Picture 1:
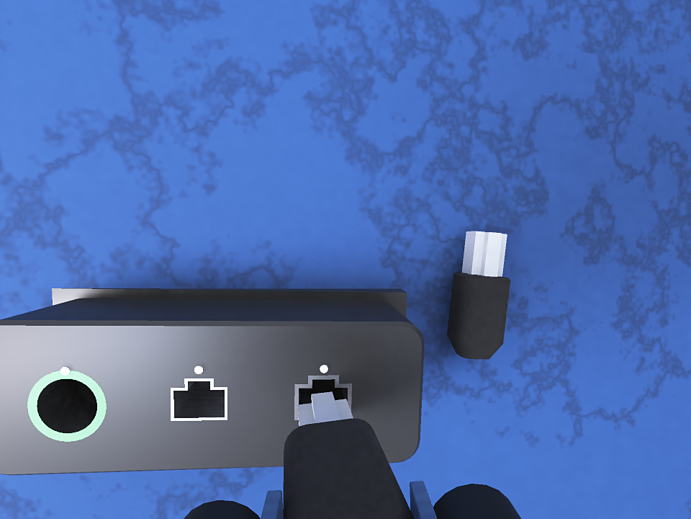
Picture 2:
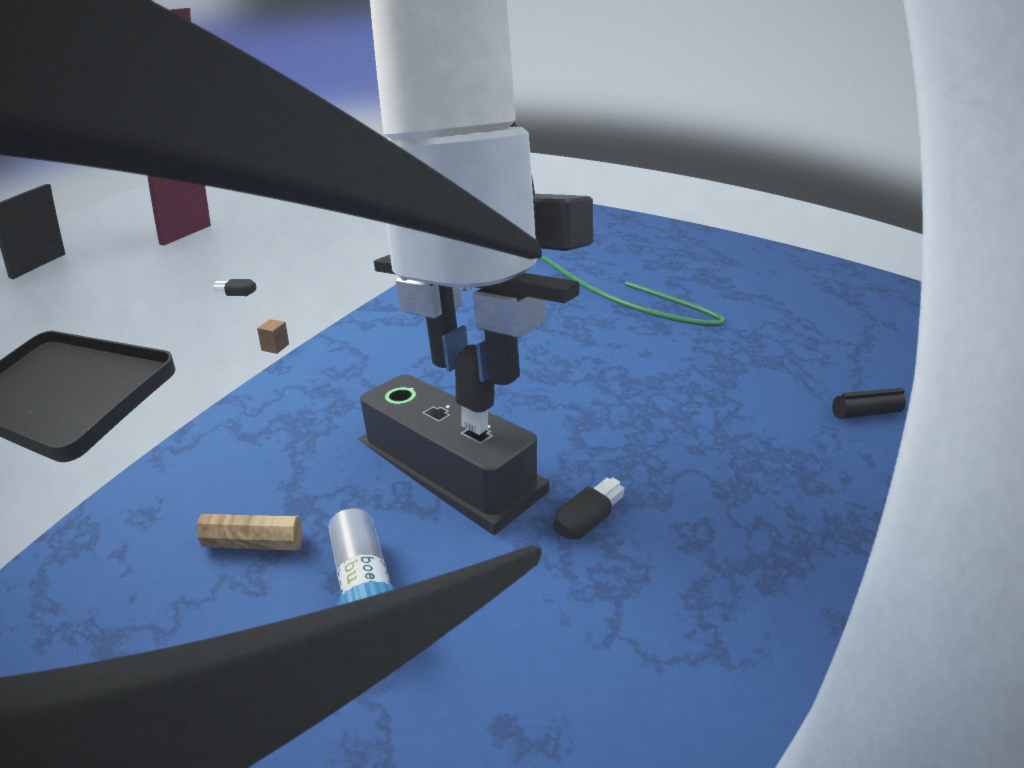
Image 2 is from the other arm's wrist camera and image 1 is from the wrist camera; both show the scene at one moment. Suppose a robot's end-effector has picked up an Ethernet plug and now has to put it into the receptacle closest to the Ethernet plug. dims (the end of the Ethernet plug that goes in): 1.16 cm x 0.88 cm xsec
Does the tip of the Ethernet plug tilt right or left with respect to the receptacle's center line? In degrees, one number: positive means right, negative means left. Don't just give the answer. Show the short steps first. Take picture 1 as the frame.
Tip at (322, 414)
30 mm back along its center line: (342, 510)
If it were straight, that would be at (328, 513)
The difference has a component of 14.6 px right
At about 6.49 px/mm, that's 14.6 / 6.49 = 2.2 mm
Its rear end leans asin(2.2 / 30) = 4° that way, so its tip points left
Answer: -4
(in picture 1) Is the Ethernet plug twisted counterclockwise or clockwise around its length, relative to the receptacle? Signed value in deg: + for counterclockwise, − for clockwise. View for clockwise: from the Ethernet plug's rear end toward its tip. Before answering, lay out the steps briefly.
Across its tip, its midline runs from (298, 417) to (346, 411)
Matched to the receptacle, that would run from (298, 416) to (346, 413)
So it's rolled about 4° counterclockwise
Answer: 4
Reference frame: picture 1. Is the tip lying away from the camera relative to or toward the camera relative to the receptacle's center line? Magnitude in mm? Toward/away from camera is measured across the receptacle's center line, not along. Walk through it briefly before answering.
Picture 1: tip at (322, 414), receptacle at (323, 401)
Picture 2: tip at (474, 427), receptacle at (476, 434)
Let g be the gap along the axis, d the offset away from picture 1's camera, and s the offset to the right in picture 1
s ≈ -0.3 mm
In picture 1 it looks 2.8 mm out along the axis: 0.44 g + 0.9 d = 2.8
In picture 2 it looks 3.5 mm out along the axis: 0.82 g - 0.43 d - 0.38 s = 3.5
Solving: g = 4.6 mm, d = 0.9 mm
Answer: 0.9 mm away
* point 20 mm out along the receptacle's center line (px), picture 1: (326, 450)
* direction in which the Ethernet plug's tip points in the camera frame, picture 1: [-0.16, -0.07, 0.98]
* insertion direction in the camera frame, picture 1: [-0.09, -0.08, 0.99]
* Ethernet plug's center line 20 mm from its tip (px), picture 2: (474, 393)
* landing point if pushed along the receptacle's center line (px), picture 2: (475, 435)
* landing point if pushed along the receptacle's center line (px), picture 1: (322, 405)
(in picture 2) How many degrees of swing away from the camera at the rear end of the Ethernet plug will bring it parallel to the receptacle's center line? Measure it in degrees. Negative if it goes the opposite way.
3
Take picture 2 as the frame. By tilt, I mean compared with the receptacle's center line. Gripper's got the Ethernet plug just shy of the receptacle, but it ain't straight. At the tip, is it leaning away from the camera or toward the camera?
Away
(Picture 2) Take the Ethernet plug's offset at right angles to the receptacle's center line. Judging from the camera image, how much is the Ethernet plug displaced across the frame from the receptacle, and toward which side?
0.8 mm toward the left
